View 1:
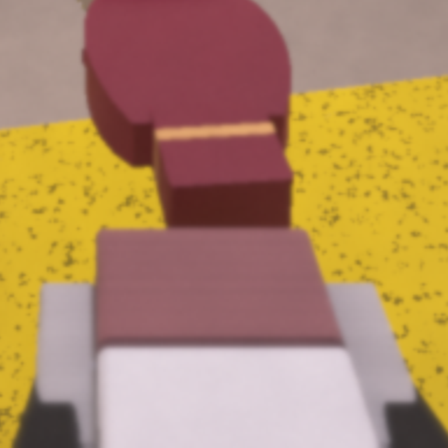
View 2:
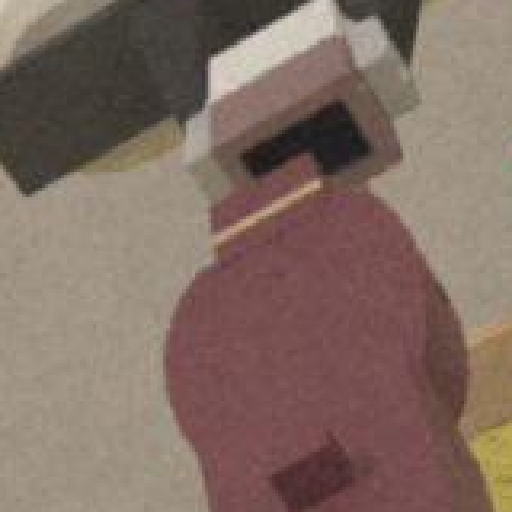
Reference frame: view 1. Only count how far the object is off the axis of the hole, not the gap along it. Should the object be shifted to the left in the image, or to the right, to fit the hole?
It should be shifted to the left.
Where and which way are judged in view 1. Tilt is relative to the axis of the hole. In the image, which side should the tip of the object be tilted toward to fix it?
Left
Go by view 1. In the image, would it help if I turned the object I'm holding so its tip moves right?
No
